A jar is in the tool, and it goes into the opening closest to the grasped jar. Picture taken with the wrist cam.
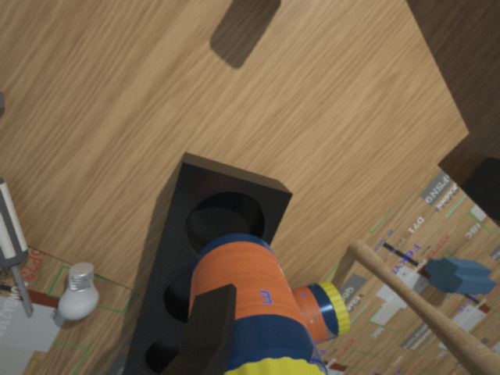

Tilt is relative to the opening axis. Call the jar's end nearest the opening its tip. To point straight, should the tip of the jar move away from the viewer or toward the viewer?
toward
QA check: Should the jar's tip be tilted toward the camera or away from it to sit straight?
The tip should be tilted 1.5° toward the camera.
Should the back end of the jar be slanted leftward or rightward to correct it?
It should be slanted rightward.
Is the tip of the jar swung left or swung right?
It's swung right.
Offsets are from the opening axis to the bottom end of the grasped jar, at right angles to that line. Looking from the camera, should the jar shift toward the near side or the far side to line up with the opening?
Near side
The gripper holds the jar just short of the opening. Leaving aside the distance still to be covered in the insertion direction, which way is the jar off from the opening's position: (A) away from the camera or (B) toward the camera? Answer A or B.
A
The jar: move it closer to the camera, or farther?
Closer
